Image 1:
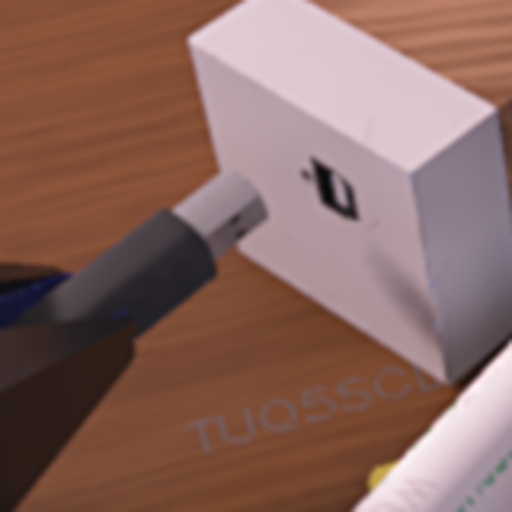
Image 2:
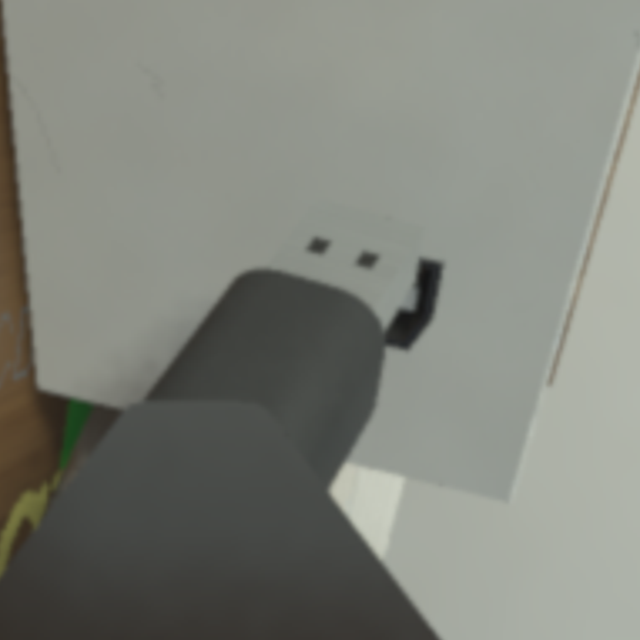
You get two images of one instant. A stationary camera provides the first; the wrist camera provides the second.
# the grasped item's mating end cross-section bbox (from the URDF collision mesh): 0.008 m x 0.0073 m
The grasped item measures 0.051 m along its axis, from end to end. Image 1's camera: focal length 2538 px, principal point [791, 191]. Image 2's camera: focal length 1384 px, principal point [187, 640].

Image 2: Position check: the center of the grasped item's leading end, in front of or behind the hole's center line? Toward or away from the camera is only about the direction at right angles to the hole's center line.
in front
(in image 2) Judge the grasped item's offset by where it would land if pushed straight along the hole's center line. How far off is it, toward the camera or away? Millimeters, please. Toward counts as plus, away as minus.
+9.8 mm
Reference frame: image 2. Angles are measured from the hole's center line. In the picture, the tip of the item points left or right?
right
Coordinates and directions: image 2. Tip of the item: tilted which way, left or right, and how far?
6.6° to the right
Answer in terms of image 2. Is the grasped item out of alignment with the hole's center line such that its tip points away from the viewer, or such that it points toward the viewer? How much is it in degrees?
away, 1.3 degrees
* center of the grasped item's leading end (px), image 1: [251, 194]
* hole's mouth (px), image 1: [335, 192]
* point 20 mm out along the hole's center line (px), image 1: [237, 263]
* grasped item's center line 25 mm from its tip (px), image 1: [124, 292]
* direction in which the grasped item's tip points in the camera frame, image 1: [0.67, -0.59, 0.45]
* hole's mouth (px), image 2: [374, 296]
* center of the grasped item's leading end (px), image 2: [364, 255]
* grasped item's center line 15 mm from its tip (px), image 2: [286, 374]
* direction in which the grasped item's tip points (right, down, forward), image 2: [0.42, -0.69, 0.60]
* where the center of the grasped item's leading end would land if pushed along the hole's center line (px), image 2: [391, 190]
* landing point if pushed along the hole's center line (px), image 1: [292, 165]
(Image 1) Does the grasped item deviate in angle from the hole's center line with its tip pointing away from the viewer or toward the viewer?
toward
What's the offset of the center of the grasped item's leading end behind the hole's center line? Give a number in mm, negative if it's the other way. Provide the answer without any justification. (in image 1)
+6.8
